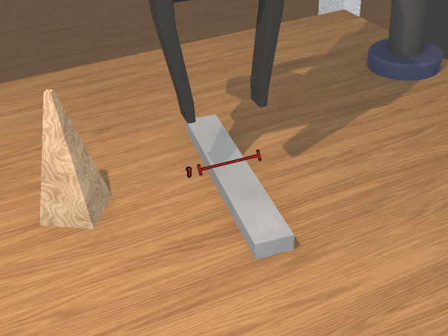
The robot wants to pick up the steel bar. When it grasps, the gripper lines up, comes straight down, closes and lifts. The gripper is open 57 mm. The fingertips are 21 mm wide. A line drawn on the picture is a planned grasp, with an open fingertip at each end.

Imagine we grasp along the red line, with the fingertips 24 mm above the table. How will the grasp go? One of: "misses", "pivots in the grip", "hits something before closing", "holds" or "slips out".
misses
